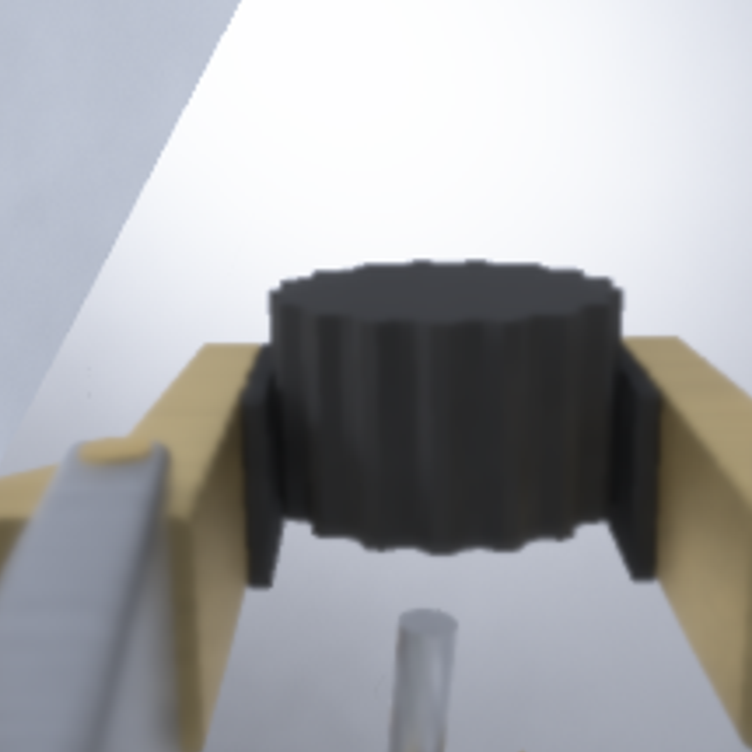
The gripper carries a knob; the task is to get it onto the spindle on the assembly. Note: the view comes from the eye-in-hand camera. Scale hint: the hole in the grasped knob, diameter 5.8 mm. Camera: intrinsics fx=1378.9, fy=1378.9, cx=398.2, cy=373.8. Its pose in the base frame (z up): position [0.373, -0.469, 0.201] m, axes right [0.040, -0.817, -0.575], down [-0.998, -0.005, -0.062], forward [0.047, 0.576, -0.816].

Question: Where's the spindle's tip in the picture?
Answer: (428, 622)
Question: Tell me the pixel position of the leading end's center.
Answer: (446, 493)
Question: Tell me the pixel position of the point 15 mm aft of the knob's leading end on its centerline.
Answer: (445, 329)
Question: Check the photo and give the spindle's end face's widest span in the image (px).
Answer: 60 px
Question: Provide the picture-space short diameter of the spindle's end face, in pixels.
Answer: 26 px
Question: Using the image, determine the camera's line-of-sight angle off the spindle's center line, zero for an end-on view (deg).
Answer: 64.4°
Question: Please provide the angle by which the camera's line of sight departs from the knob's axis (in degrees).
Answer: 71.0°
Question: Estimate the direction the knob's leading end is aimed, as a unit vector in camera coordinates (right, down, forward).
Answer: [0.01, 0.97, 0.24]
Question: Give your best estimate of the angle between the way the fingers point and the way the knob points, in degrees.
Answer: 90.0°
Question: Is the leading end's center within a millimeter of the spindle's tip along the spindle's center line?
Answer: no
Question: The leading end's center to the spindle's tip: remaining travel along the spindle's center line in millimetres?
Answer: 12 mm
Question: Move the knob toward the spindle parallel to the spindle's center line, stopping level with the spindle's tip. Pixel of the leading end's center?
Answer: (434, 614)
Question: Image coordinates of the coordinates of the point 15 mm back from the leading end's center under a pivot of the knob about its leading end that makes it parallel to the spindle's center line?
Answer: (462, 331)
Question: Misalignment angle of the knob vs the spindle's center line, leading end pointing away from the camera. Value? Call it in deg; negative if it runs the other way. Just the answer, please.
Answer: -1.2
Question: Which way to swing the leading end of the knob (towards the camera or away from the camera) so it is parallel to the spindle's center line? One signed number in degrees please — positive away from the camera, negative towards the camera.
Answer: 1.2
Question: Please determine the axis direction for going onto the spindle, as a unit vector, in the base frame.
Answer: [-0.95, 0.22, -0.23]
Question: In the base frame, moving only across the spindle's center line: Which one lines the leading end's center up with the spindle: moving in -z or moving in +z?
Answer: +z
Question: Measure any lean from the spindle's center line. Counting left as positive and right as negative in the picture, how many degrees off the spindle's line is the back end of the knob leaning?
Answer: 5.6°
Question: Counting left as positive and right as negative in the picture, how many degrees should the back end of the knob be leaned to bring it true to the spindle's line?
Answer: -5.6°
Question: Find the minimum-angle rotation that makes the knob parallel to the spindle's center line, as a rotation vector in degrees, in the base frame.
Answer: [2, 2, -5]
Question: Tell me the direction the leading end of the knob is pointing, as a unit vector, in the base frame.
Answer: [-0.96, 0.12, -0.27]
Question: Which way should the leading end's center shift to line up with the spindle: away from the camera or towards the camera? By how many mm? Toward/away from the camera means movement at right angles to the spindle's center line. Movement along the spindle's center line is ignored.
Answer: towards, 2 mm
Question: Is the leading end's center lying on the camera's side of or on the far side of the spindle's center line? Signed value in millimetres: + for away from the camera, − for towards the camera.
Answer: 2
